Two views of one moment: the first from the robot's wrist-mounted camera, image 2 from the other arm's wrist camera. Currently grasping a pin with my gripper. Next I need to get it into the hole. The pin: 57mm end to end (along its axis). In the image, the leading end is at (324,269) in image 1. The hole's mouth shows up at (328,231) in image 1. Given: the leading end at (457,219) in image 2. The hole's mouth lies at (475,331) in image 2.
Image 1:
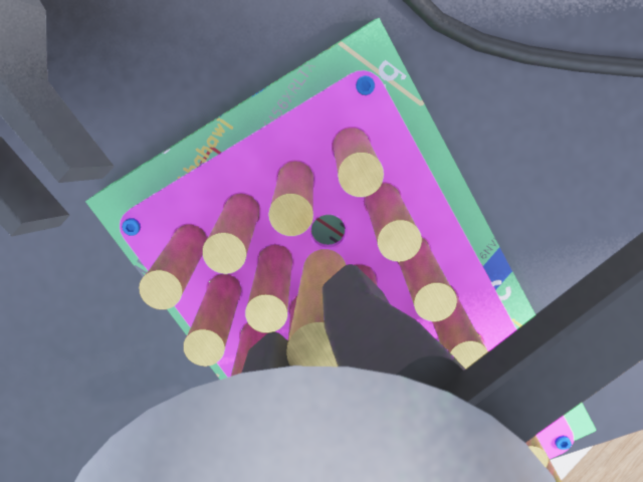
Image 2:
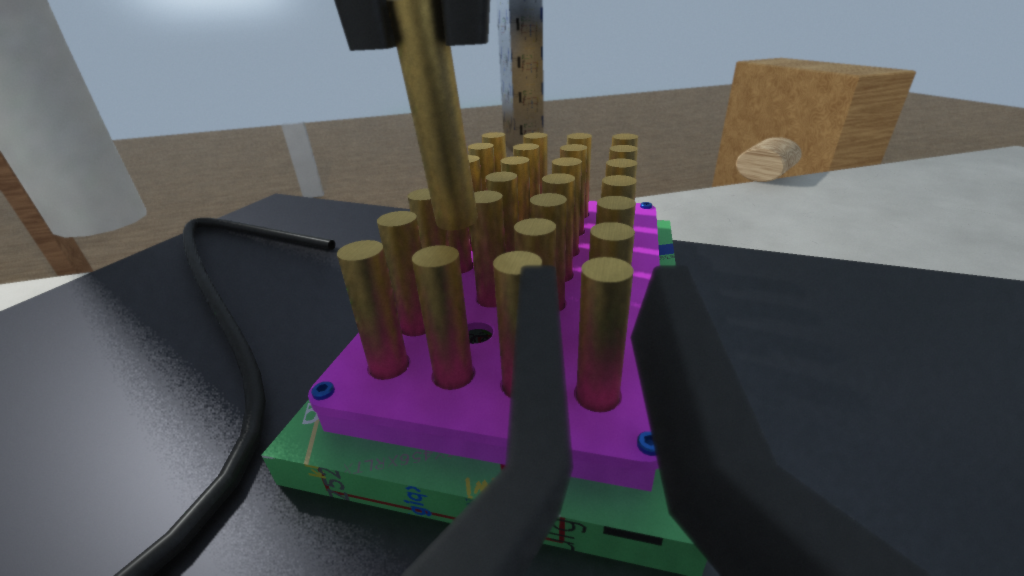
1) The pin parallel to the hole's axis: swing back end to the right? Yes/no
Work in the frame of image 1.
yes
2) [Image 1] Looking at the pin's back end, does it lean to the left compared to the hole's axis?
yes
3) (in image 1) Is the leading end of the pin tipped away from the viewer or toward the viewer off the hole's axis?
away
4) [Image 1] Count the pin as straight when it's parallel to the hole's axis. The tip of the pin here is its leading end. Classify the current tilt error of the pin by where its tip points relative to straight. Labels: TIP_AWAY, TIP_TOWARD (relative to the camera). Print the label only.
TIP_AWAY
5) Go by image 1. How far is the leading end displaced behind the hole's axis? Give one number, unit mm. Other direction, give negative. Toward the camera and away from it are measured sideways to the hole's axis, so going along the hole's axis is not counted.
-3.9
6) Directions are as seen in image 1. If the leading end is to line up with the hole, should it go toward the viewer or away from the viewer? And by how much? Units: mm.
away, 3.9 mm
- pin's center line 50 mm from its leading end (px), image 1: (320,338)
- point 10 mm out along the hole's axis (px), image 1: (328,240)
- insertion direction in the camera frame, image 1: [0.00, -0.32, 0.95]
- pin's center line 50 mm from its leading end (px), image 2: (420,32)
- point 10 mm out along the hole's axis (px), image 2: (472,308)
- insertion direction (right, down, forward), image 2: [0.04, 0.85, 0.52]
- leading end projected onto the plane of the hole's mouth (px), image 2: (471,338)
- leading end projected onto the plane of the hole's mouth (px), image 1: (322,221)
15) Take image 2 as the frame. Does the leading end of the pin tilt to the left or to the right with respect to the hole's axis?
right
